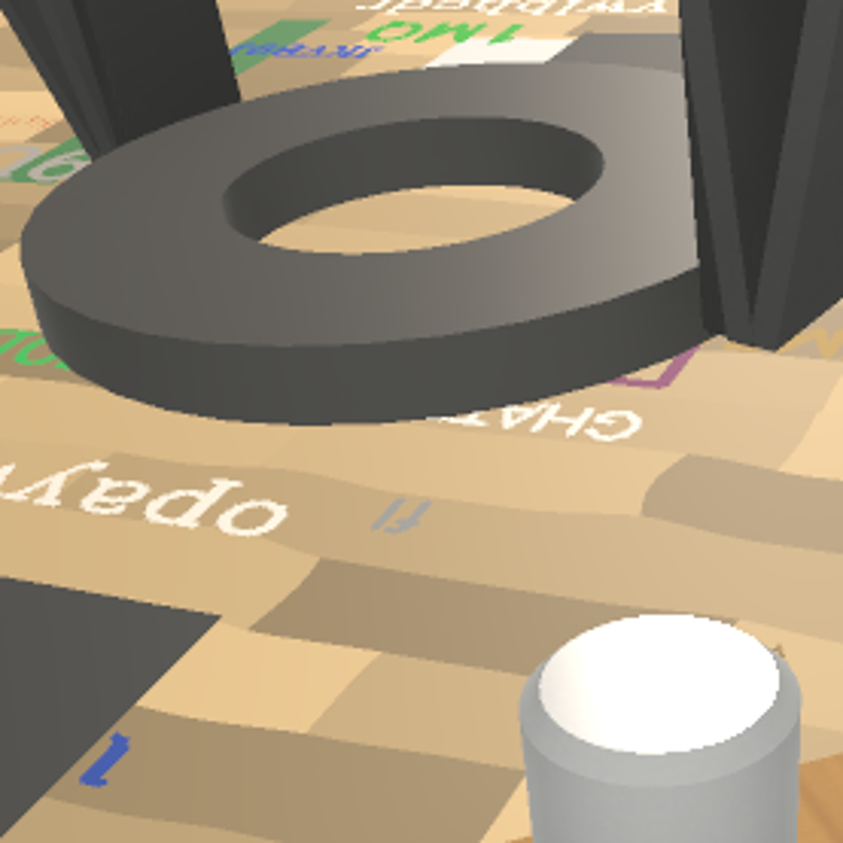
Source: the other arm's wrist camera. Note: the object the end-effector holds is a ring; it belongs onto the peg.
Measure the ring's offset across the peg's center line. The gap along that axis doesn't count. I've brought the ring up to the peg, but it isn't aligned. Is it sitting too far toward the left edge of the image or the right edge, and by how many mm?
The left edge, 16.2 mm
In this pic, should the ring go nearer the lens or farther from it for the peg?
Nearer
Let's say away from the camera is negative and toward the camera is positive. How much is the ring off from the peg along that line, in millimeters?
-5.3 mm
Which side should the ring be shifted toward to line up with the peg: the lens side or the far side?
the lens side
